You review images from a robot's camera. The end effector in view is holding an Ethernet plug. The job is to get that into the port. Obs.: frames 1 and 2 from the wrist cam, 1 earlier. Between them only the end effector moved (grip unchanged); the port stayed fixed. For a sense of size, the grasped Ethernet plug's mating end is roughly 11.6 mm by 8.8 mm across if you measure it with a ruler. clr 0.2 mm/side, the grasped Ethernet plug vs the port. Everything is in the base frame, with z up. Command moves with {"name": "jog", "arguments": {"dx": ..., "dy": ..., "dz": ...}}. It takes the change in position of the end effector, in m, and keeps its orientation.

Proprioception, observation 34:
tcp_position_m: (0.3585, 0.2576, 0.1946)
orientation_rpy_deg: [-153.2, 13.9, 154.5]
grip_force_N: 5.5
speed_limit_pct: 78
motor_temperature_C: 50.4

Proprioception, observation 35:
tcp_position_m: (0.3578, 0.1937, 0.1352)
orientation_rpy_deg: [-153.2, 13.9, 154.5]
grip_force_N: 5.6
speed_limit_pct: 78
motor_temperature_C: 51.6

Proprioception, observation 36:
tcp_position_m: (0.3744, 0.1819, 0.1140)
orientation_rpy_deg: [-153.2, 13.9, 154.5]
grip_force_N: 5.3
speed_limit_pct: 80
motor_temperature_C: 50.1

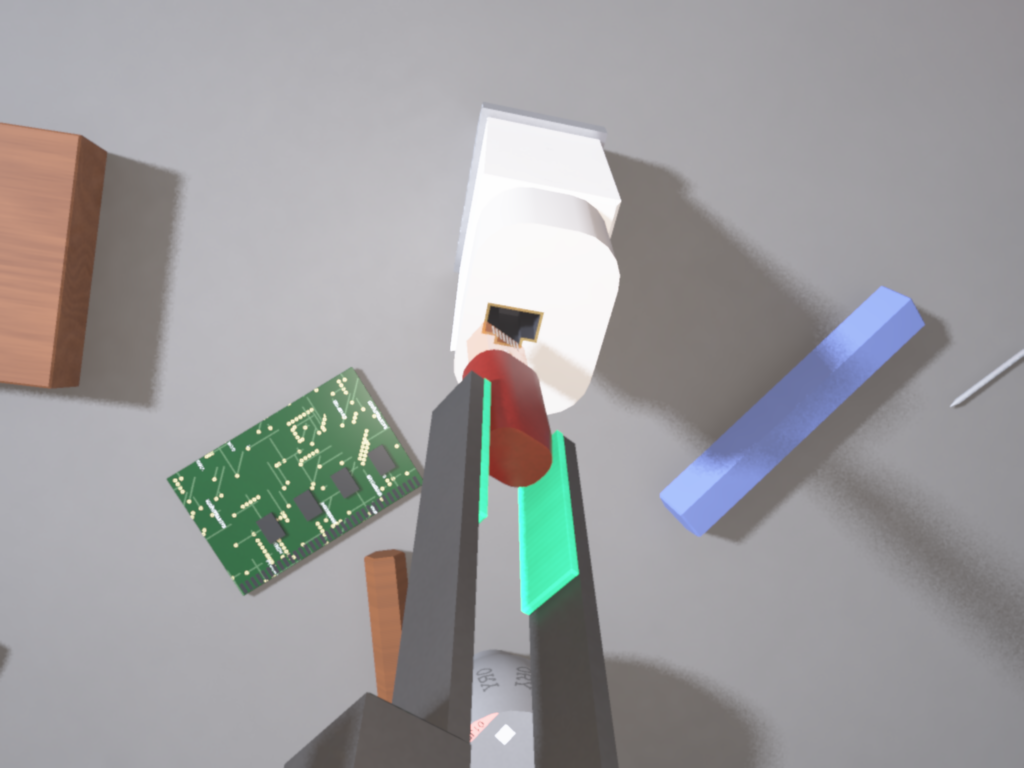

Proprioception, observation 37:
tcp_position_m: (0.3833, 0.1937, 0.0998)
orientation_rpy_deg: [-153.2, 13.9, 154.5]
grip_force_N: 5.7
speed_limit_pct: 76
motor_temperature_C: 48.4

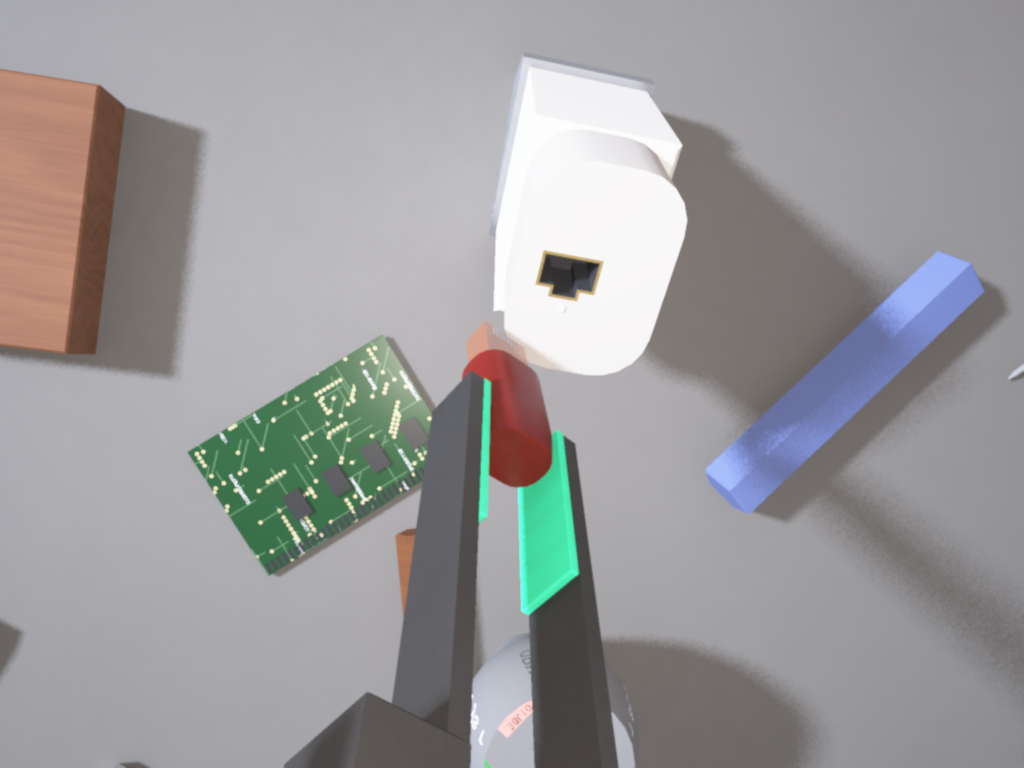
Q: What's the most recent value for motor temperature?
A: 48.4 C
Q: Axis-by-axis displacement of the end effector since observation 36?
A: (0.0089, 0.0118, -0.0142)
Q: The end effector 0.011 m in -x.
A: {"name": "jog", "arguments": {"dx": -0.0110, "dy": 0.0000, "dz": 0.0000}}
